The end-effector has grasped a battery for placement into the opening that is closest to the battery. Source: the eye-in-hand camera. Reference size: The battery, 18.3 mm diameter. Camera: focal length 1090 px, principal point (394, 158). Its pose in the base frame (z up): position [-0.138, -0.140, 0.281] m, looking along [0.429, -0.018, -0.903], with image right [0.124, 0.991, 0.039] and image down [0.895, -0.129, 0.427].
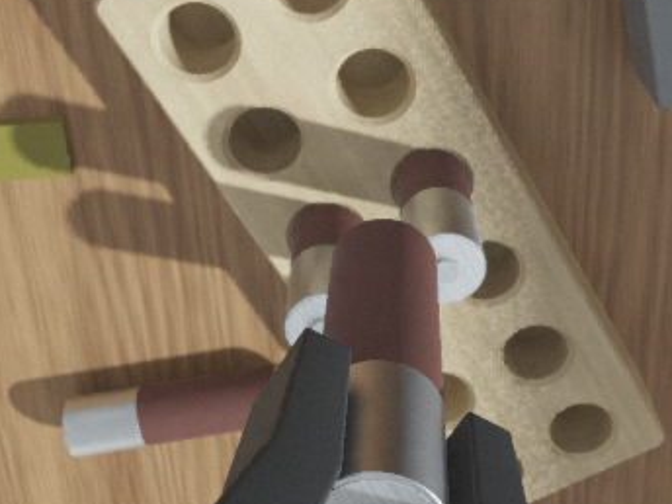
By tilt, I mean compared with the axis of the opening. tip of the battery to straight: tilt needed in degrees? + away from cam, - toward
-2°
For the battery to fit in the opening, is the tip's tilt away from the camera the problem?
Yes
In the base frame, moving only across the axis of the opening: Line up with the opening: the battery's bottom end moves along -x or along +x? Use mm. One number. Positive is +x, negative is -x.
2.3
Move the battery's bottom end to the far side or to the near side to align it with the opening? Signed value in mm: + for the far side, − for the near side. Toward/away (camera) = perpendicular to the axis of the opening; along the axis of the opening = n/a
2.3
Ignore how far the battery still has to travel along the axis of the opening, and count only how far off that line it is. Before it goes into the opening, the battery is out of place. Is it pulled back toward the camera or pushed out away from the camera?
Pulled back
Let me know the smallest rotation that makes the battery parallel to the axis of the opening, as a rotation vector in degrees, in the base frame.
[-3, 2, 0]
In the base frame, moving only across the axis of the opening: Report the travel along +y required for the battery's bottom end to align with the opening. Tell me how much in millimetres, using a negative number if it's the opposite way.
-0.4
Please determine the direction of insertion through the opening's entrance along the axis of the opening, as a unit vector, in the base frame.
[0.00, 0.00, -1.00]
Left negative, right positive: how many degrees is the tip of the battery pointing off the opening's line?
3°
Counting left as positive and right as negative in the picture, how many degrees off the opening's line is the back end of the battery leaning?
3°
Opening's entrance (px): (372, 86)
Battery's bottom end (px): (384, 264)
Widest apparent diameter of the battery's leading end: 105 px
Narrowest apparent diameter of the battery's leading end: 92 px
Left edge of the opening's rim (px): (335, 88)
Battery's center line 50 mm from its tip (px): (377, 452)
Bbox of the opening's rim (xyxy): [335, 50, 410, 120]
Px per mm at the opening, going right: 4.0
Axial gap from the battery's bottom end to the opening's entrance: 89.9 mm
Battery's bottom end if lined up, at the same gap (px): (383, 275)
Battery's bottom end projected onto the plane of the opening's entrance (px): (373, 77)
